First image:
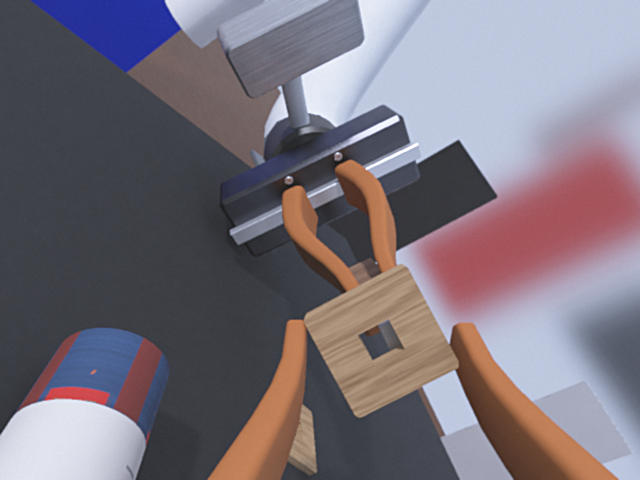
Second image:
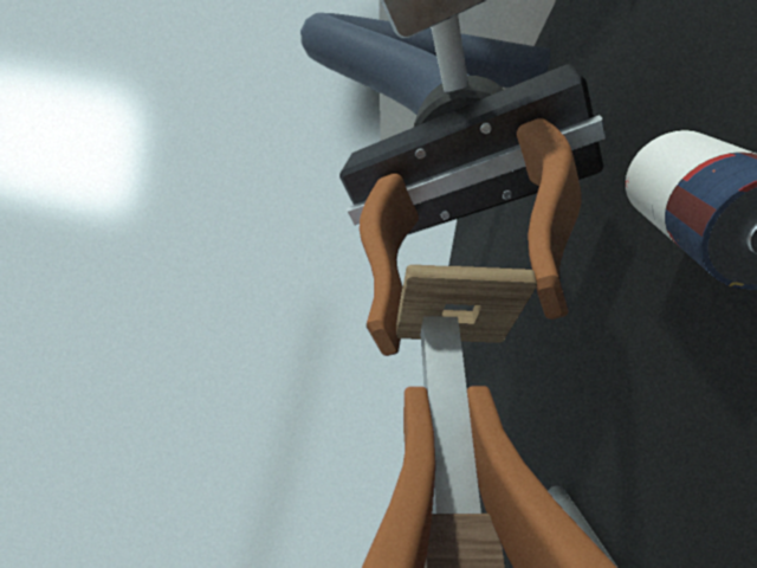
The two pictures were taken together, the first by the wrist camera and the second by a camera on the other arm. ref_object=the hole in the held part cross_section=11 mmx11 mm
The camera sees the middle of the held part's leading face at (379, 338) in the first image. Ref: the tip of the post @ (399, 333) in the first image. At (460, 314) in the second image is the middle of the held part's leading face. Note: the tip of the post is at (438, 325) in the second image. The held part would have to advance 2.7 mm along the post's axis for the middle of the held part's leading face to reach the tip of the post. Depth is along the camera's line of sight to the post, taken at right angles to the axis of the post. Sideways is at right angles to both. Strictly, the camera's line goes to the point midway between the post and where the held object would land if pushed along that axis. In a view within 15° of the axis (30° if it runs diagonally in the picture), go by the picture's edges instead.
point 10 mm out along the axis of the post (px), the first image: (405, 343)
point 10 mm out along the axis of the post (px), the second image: (436, 298)
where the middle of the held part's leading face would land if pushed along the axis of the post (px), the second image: (461, 321)
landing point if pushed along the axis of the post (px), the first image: (378, 335)

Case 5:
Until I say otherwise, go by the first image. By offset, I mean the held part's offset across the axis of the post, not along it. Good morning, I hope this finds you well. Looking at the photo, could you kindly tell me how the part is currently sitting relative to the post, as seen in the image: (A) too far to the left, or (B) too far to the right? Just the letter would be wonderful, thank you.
A

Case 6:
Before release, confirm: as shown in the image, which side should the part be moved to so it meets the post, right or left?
Right

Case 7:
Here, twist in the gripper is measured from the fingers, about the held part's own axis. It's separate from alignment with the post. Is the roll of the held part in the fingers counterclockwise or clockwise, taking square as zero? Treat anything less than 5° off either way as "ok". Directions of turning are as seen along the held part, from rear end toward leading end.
counterclockwise

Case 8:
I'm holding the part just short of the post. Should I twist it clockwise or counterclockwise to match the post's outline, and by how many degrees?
Clockwise, 3 degrees.

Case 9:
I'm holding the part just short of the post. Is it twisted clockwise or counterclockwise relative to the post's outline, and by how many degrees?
Counterclockwise, 3 degrees.

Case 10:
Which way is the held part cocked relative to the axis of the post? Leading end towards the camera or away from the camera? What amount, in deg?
2° away

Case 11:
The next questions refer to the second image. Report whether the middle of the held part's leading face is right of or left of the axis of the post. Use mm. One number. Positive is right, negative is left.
6.9

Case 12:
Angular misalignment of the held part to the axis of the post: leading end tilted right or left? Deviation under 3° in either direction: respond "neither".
neither
